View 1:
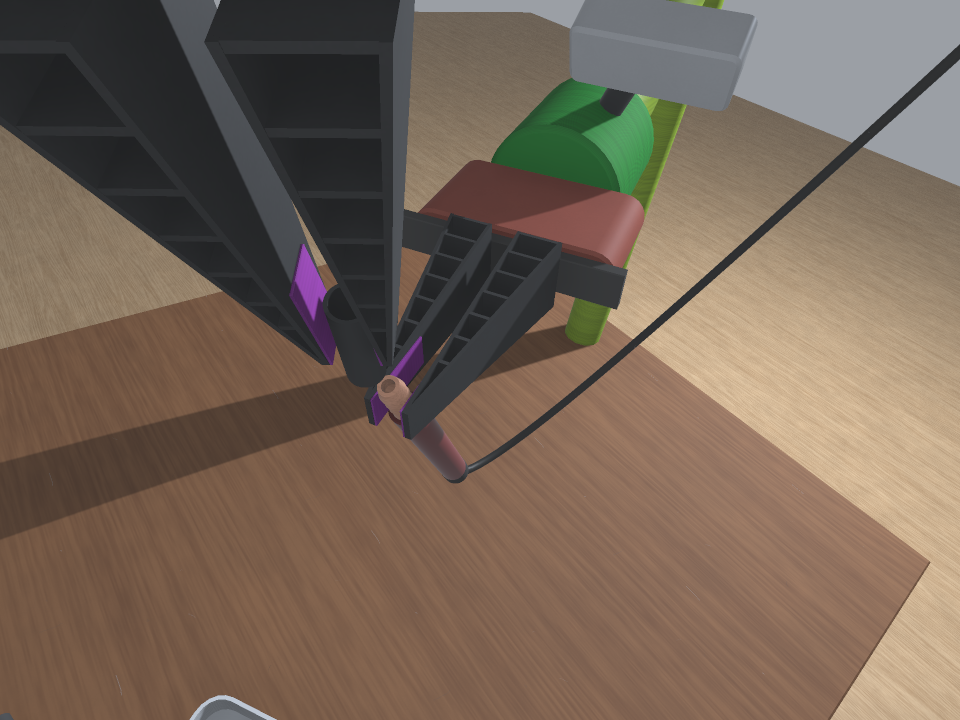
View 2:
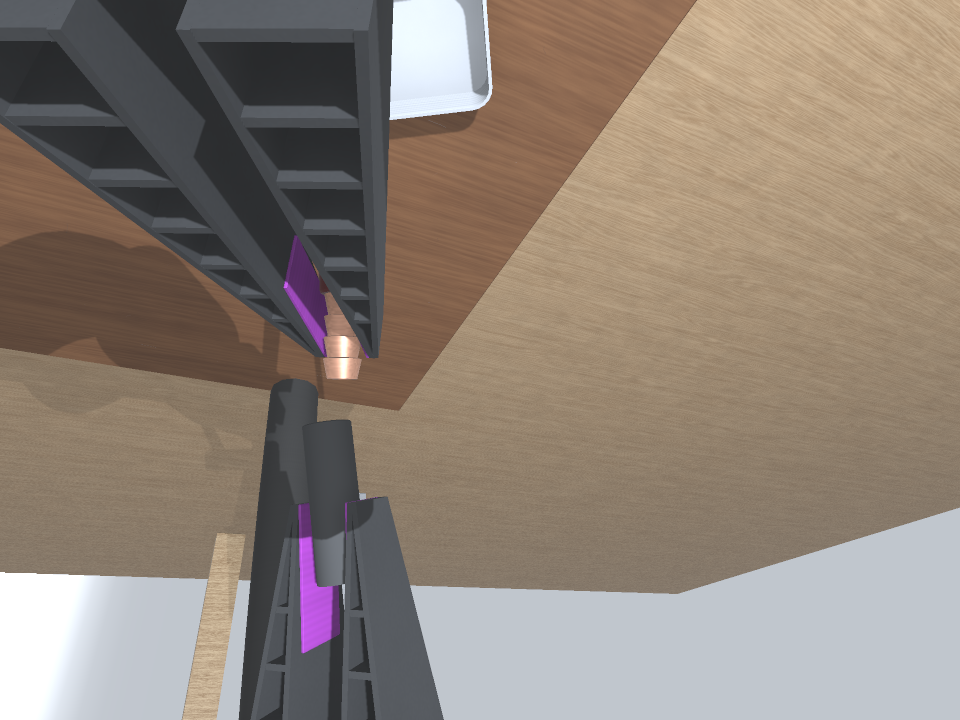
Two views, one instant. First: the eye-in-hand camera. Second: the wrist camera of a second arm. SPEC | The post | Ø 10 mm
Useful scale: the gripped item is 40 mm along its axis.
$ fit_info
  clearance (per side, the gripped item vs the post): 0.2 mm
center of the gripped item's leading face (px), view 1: [366, 369]
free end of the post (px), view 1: [388, 385]
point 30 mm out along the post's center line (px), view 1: [358, 348]
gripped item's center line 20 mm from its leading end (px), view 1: [358, 339]
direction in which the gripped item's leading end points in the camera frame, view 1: [-0.06, 0.44, 0.90]
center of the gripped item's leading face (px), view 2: [326, 423]
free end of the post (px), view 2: [342, 379]
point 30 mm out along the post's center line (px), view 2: [339, 493]
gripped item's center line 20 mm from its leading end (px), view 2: [334, 500]
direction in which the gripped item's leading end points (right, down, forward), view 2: [-0.15, -0.97, 0.19]
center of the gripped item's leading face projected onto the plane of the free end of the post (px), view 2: [327, 379]
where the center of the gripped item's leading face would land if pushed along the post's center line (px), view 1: [377, 383]

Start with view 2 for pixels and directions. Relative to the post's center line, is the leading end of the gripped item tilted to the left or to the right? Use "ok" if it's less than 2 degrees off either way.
left

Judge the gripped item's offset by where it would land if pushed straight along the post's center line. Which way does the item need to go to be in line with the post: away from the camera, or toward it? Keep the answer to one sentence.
It needs to go toward the camera.

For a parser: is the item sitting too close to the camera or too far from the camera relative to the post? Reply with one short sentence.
It is too far from the camera.

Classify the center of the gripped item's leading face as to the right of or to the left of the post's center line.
left

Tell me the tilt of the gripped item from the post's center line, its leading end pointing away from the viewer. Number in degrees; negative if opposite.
+9

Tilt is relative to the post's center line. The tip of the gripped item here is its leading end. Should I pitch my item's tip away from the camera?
No.

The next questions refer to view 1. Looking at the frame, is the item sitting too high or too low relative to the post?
Too high
